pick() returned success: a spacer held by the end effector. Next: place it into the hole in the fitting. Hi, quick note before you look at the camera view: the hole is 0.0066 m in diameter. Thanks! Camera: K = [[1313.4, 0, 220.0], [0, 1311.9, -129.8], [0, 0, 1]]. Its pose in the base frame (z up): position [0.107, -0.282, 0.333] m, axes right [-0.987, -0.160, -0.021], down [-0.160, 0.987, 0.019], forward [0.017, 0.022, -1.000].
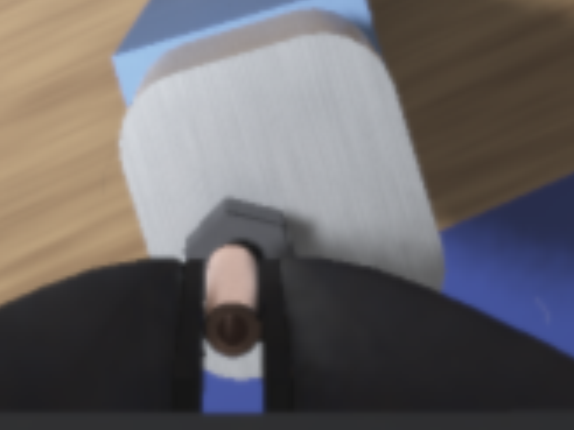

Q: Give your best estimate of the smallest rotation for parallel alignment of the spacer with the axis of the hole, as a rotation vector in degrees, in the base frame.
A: [0, 1, 0]
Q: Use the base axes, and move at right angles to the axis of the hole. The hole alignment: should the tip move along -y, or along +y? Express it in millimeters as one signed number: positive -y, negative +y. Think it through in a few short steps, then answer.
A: Move right ≈ 1.2 mm, along [-0.99, -0.14, 0.00]
Move to the far side ≈ 3.0 mm, along [-0.14, 0.99, 0.00]
y: 1.2 × -0.14 + 3.0 × 0.99 = 2.8 mm
=> -2.8
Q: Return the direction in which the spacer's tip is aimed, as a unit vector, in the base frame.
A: [0.01, 0.00, -1.00]
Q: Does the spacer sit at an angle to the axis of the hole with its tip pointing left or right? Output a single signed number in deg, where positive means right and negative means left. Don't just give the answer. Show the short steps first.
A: Tip at (232, 270)
10 mm back along its center line: (232, 298)
If it were straight, that would be at (231, 299)
The difference has a component of 1.2 px right
At about 8.76 px/mm, that's 1.2 / 8.76 = 0.1 mm
Its tail end leans asin(0.1 / 10) = 1° that way, so its tip points left
=> -1
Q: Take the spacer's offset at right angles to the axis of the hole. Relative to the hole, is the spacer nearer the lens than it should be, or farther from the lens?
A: Nearer
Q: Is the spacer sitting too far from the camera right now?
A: No
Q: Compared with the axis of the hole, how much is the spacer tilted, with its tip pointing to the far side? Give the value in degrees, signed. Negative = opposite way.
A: 0
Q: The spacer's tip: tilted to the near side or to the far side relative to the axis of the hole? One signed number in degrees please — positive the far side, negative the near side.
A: 0
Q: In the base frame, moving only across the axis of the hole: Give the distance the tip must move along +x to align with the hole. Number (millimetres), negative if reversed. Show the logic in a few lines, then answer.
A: Move right ≈ 1.2 mm, along [-0.99, -0.14, 0.00]
Move to the far side ≈ 3.0 mm, along [-0.14, 0.99, 0.00]
x: 1.2 × -0.99 + 3.0 × -0.14 = -1.6 mm
=> -1.6
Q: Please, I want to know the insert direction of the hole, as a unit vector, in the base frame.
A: [0.00, 0.00, -1.00]
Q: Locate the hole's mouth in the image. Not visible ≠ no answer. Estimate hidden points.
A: (242, 267)
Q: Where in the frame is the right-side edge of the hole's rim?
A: (267, 268)
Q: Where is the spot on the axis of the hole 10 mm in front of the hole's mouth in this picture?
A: (241, 293)
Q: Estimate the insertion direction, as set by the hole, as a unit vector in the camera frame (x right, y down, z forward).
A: [0.02, -0.02, 1.00]
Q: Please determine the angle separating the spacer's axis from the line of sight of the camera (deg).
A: 18
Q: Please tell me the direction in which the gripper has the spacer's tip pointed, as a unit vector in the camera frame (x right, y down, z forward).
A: [0.01, -0.02, 1.00]
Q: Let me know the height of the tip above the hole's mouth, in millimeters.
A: 10.6
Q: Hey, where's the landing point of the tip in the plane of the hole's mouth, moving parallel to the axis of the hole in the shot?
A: (233, 244)
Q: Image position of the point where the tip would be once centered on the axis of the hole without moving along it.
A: (241, 295)
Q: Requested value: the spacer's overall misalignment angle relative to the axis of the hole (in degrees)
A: 1
